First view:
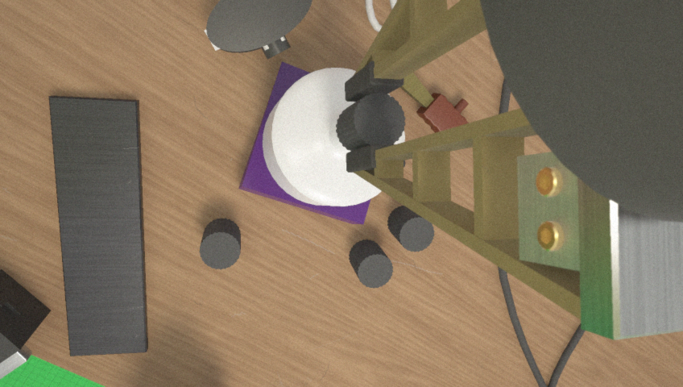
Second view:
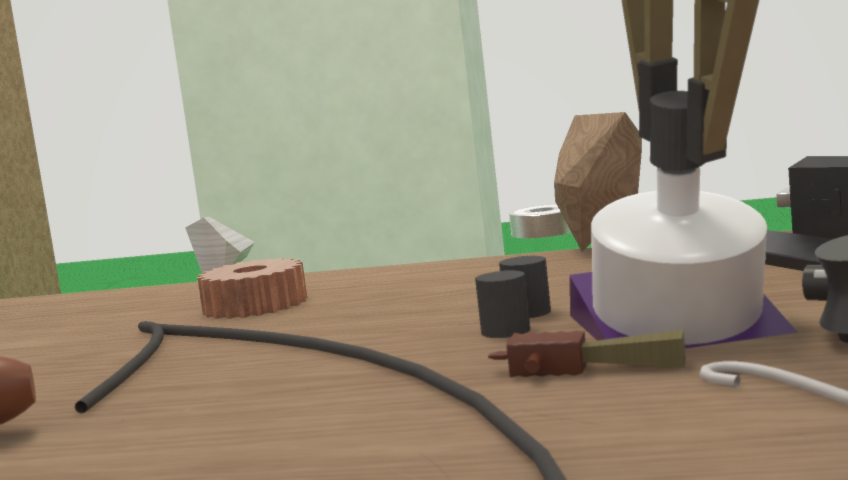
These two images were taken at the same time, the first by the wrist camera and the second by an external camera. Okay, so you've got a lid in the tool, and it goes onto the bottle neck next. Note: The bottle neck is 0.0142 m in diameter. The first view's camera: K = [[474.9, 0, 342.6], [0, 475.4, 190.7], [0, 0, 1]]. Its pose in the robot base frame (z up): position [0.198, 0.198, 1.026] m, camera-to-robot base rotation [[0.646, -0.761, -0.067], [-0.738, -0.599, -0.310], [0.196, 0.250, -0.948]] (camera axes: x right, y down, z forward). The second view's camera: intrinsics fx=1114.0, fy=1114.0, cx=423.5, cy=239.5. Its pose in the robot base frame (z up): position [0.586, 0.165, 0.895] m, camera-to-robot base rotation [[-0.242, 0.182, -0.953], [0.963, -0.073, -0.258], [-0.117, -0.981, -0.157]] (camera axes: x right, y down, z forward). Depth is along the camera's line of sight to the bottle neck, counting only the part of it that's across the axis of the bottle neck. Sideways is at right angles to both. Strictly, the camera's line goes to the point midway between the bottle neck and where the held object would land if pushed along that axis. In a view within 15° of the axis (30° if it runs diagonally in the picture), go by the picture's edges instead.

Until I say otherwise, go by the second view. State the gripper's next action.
It's lined up and straight, so slide it straight on.
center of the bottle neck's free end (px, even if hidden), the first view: [356, 129]
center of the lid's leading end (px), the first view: [359, 129]
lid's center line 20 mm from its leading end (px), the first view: [378, 120]
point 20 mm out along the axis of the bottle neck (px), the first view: [375, 121]
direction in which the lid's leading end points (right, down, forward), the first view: [-0.29, 0.02, 0.96]
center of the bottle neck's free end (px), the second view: [678, 167]
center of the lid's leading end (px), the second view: [677, 160]
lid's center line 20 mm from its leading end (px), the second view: [678, 103]
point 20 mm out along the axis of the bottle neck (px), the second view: [679, 111]
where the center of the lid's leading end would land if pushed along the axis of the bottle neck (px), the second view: [677, 167]
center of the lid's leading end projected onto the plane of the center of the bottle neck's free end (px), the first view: [357, 130]

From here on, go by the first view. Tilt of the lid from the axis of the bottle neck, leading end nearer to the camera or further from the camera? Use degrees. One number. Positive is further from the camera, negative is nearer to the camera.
0.0
